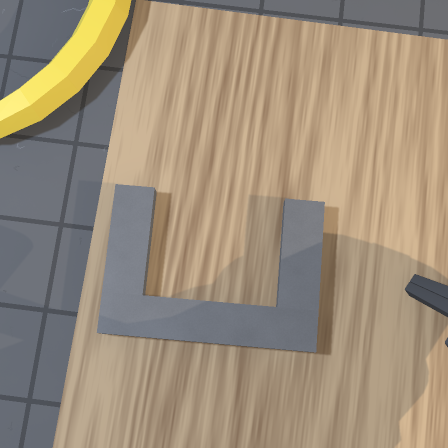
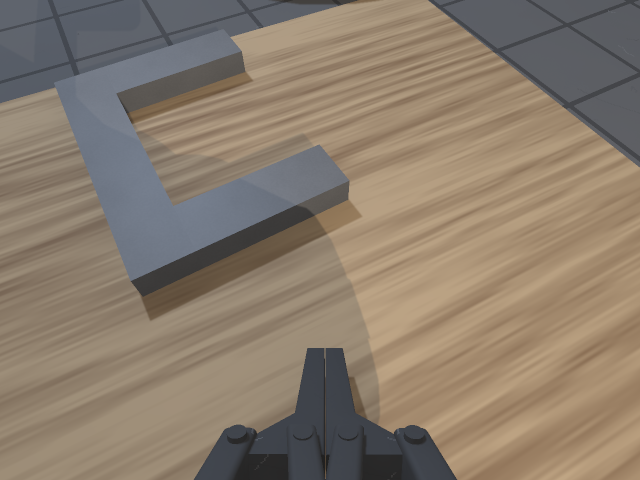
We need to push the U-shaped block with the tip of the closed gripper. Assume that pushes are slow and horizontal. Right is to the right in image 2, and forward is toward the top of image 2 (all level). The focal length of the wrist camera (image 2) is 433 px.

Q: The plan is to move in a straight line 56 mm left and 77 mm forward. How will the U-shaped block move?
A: It slides along with almost no turn.

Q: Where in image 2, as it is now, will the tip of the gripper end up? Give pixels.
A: (192, 181)

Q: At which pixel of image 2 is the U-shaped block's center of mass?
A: (169, 145)

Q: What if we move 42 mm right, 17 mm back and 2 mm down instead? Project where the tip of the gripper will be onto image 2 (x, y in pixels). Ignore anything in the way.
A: (464, 417)

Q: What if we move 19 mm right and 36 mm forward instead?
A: (376, 265)
